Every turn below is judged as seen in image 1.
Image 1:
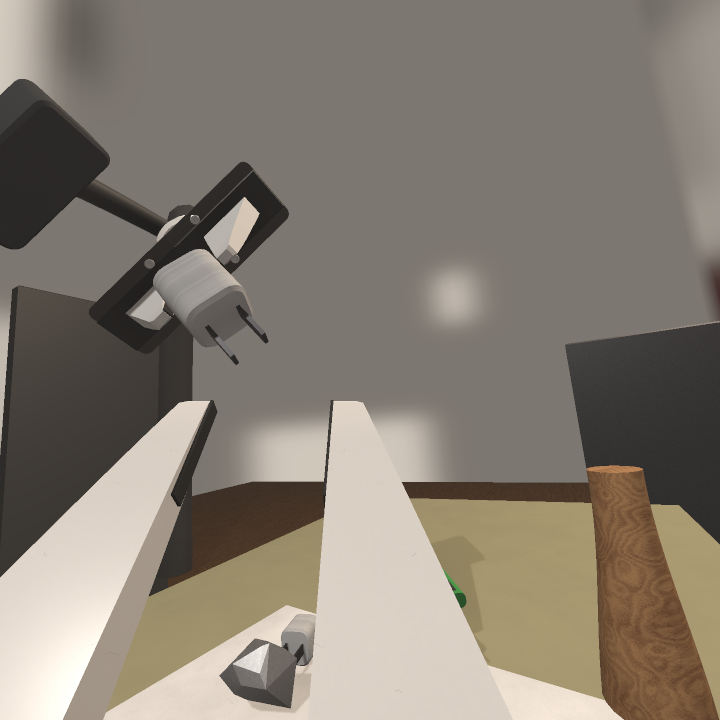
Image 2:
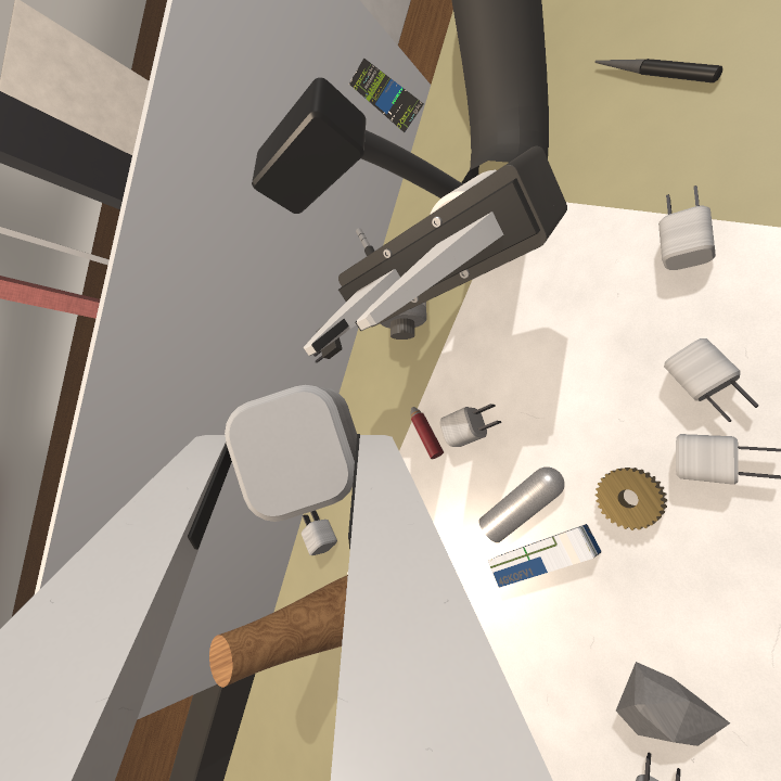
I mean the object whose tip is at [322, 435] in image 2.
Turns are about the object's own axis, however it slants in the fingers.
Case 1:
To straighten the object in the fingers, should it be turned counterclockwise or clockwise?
Counterclockwise
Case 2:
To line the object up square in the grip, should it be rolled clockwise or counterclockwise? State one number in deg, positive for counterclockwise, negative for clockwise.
18
